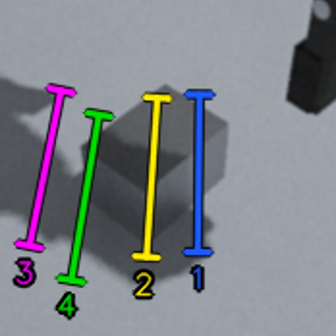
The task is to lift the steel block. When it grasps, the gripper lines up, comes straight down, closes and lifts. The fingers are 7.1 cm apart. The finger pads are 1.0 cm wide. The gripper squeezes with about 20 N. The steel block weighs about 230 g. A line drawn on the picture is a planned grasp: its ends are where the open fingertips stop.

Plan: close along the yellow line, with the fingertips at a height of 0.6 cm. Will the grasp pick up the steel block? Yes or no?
Yes
